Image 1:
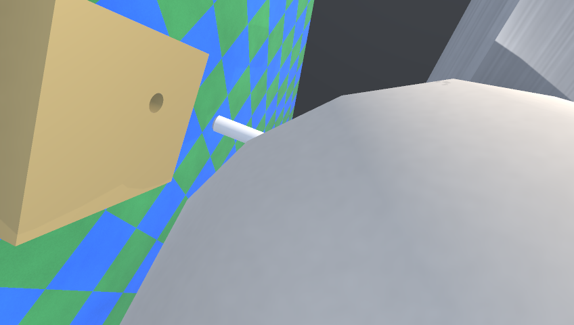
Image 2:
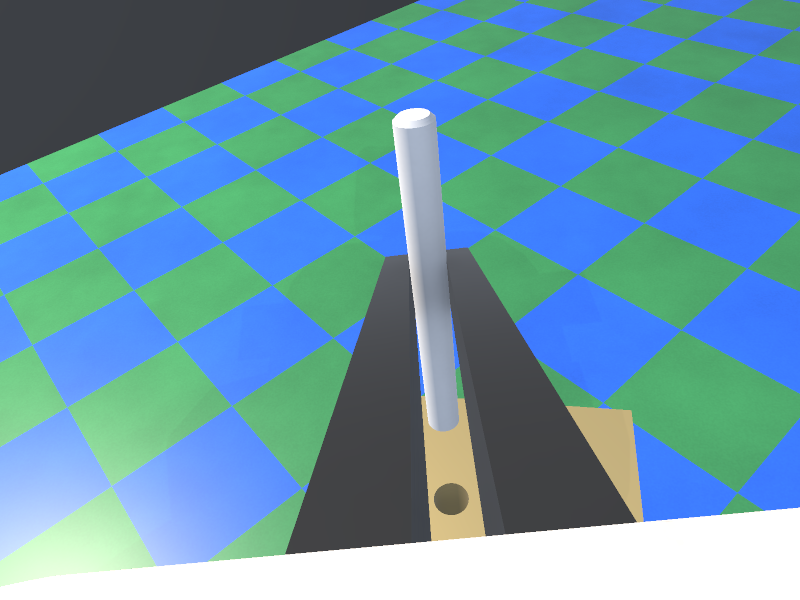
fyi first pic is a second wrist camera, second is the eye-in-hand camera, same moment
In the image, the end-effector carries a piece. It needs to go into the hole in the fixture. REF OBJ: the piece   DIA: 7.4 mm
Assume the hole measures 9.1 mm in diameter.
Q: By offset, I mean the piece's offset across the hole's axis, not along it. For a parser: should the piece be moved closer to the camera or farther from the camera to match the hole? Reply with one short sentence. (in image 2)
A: It should be moved closer to the camera.
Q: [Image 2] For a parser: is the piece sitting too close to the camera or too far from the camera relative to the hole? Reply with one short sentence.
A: It is too far from the camera.
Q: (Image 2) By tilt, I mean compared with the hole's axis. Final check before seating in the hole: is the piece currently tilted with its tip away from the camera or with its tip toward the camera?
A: It is tilted with its tip 6° toward the camera.
